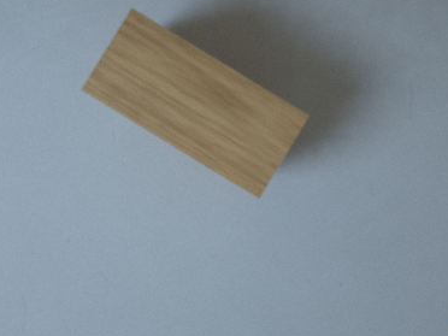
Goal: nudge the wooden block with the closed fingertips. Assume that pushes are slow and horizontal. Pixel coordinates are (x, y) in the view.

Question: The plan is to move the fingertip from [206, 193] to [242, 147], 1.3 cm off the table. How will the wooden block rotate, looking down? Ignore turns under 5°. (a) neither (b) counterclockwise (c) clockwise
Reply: b
